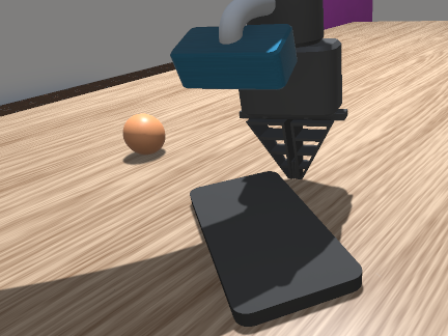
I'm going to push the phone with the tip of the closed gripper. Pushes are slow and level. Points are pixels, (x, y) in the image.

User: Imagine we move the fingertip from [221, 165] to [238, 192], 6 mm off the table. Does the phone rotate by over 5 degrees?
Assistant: No.
